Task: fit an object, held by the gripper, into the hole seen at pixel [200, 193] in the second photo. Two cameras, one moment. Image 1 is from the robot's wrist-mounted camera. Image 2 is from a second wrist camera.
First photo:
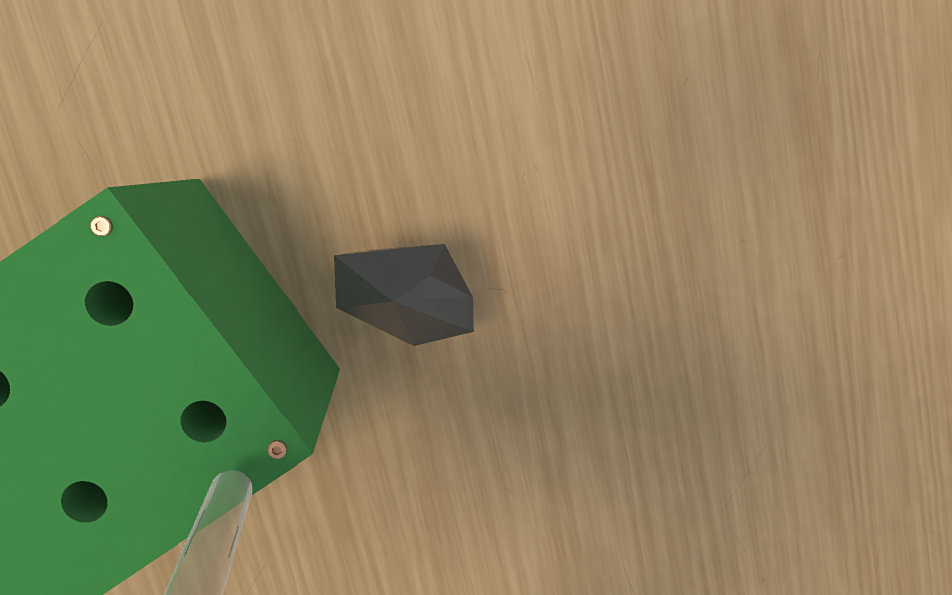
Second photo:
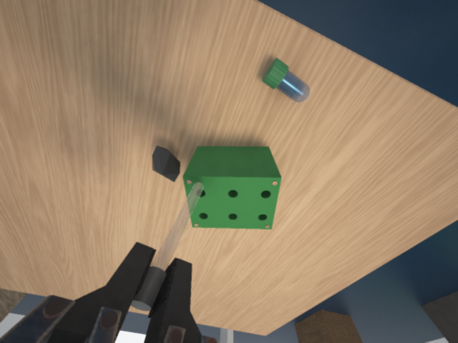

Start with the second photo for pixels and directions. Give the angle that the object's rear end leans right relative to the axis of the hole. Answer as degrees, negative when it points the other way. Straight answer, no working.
-6
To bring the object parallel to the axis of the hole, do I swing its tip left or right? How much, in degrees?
6° left
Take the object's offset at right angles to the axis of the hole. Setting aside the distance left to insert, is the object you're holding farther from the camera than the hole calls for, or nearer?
Nearer
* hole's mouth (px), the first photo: (203, 421)
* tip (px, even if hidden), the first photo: (232, 487)
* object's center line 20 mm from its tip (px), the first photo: (217, 529)
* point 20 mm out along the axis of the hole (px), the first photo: (175, 458)
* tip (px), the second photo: (199, 185)
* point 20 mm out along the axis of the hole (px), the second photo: (196, 208)
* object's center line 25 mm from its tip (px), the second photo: (189, 205)
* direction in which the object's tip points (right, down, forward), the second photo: [0.14, -0.52, 0.84]
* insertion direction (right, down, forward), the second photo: [0.04, -0.53, 0.85]
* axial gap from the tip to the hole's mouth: 6.6 mm
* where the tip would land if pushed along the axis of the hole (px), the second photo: (200, 181)
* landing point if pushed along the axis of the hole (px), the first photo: (238, 474)
